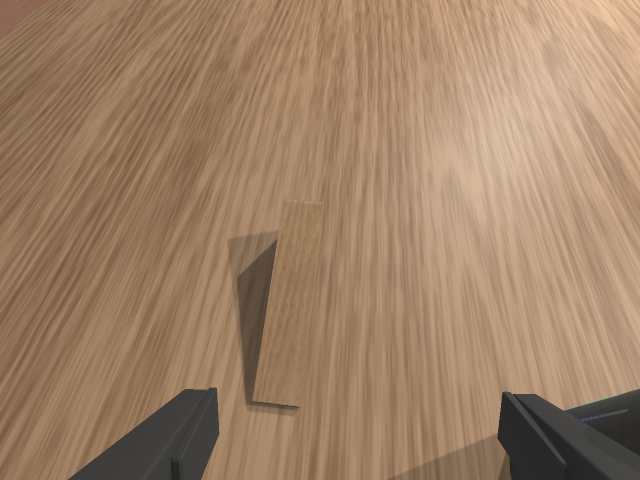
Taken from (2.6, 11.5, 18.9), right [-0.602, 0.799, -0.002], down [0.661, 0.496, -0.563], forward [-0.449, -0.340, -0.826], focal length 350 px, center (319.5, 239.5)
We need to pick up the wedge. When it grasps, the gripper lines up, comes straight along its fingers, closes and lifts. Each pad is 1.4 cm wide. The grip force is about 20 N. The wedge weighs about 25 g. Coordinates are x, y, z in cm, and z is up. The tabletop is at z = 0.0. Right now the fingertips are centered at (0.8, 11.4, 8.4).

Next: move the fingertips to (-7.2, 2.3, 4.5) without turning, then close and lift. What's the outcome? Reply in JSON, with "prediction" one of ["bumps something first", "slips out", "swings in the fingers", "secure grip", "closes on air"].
{"prediction": "closes on air"}

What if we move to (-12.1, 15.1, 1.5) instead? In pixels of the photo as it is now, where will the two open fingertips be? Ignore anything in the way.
(459, 272) and (595, 273)
